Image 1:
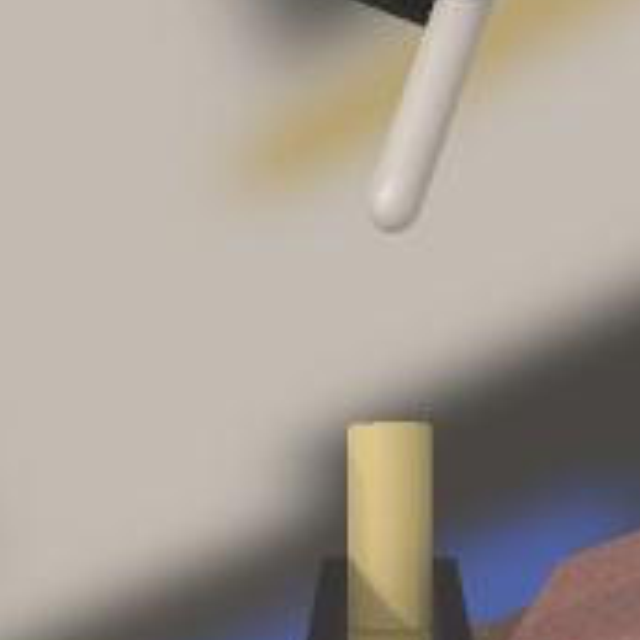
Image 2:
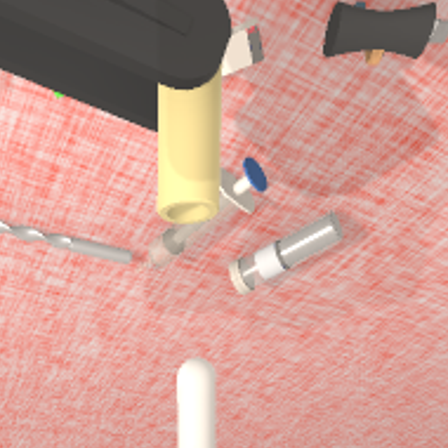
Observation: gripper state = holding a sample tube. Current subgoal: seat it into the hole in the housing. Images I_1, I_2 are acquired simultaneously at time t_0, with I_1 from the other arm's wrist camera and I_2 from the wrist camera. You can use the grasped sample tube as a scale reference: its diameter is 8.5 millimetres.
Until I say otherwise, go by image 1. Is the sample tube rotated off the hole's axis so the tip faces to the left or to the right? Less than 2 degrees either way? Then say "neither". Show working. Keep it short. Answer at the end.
Tip at (384, 229)
30 mm back along its center line: (450, 42)
If it were straight, that would be at (384, 22)
The difference has a component of 66.4 px to the right
At about 6.65 px/mm, that's 66.4 / 6.65 = 10.0 mm
Its back end leans asin(10.0 / 30) = 19° that way, so its tip points to the left
Answer: Left

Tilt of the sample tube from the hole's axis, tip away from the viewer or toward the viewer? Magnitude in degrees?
Toward, 6 degrees
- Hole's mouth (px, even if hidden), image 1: (389, 425)
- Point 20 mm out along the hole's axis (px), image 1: (389, 291)
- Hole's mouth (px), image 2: (188, 212)
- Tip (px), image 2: (196, 358)
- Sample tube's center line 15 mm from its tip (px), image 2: (196, 426)
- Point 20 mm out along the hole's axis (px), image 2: (186, 312)
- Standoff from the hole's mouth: 29.7 mm
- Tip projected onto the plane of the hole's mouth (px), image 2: (198, 212)
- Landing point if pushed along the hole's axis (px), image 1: (384, 426)
